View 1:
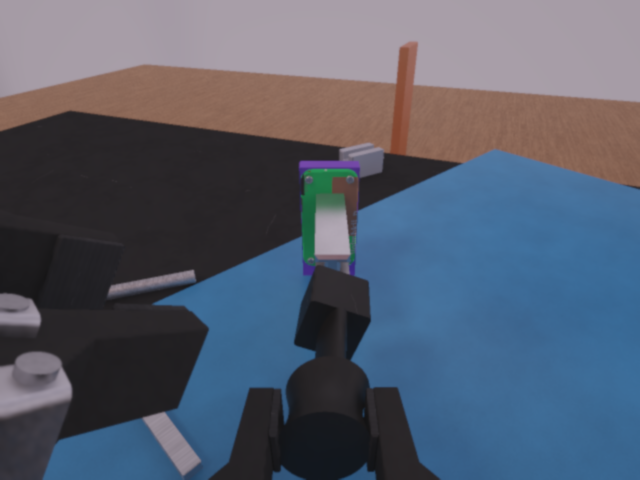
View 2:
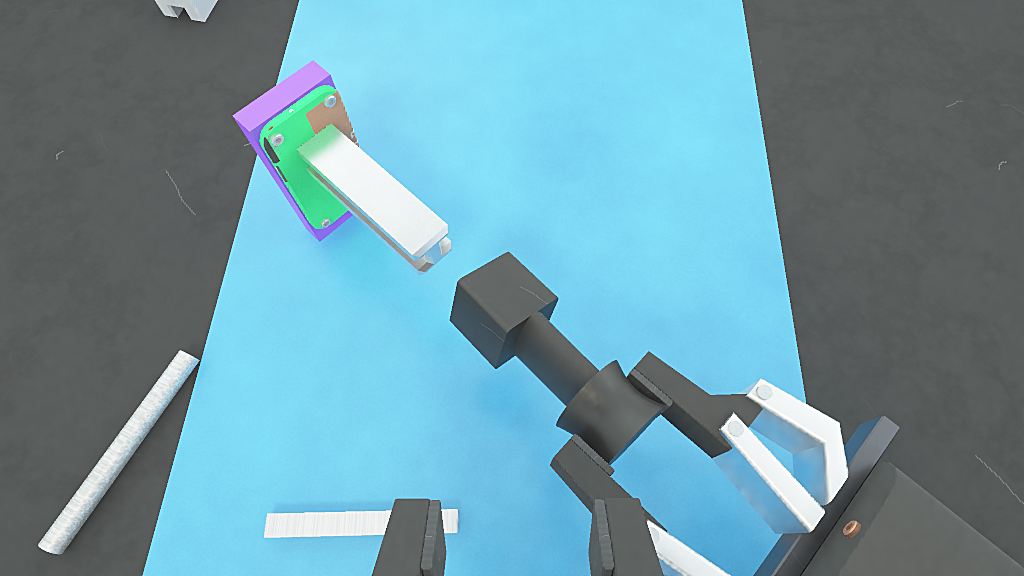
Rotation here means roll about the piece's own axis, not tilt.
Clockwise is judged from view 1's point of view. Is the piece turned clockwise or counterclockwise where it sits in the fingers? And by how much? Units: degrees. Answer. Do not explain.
clockwise, 19°
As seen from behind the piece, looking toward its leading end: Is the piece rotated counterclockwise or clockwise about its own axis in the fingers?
clockwise
